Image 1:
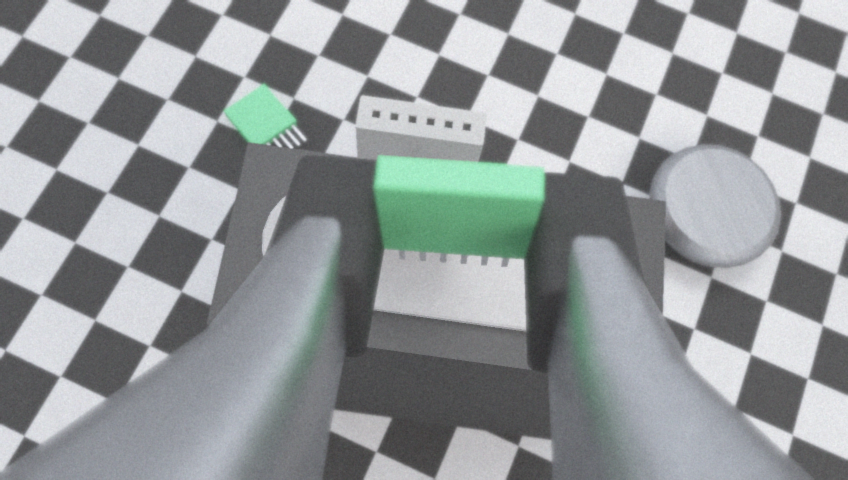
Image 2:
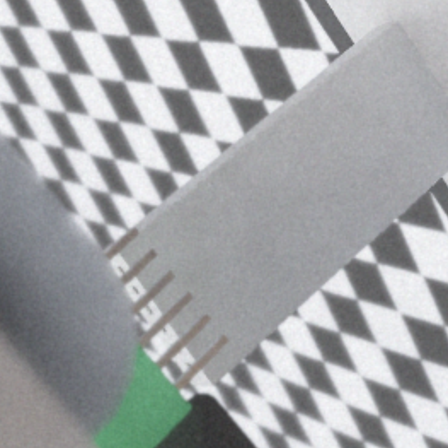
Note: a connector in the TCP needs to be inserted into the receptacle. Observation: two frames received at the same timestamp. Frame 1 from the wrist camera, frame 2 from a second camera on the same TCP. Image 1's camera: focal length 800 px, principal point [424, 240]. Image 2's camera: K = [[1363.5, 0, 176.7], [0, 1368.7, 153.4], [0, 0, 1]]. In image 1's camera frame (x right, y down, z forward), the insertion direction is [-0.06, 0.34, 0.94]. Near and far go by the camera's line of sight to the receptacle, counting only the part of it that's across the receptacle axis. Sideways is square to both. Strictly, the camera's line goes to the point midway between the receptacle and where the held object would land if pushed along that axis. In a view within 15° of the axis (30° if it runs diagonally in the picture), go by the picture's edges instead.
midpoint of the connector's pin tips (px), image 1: [453, 260]
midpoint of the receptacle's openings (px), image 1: [421, 120]
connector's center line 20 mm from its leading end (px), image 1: [458, 195]
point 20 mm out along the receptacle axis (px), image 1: [430, 36]
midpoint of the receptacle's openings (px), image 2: [156, 320]
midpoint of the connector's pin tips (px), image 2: [180, 284]
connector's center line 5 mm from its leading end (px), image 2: [142, 322]
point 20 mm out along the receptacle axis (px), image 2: [10, 446]
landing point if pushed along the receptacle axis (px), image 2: [209, 258]
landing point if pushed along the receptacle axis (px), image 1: [450, 269]
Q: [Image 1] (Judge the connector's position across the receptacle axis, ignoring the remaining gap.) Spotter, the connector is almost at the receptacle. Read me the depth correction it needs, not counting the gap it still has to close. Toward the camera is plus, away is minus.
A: -20.7 mm
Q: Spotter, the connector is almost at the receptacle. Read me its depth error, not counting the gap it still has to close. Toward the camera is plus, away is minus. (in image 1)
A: +20.7 mm
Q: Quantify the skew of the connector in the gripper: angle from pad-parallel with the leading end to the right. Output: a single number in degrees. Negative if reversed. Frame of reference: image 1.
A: 0
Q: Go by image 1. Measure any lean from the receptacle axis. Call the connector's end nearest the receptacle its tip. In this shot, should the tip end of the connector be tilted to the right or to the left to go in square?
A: It should be tilted to the left.
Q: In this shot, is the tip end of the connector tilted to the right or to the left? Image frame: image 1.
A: It's tilted to the right.
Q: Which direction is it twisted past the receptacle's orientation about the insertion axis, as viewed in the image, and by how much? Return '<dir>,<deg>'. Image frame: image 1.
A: counterclockwise,3
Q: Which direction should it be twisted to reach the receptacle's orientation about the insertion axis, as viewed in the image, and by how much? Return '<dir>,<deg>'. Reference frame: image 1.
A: clockwise,3
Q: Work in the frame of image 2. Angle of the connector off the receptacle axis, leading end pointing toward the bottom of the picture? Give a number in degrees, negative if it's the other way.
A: -4
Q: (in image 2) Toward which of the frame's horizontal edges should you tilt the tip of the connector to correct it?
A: Toward the bottom edge
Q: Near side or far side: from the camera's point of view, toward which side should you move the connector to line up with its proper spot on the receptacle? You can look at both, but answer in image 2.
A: Far side
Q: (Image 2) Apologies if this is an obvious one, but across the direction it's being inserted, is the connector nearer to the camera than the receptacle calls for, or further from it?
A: nearer
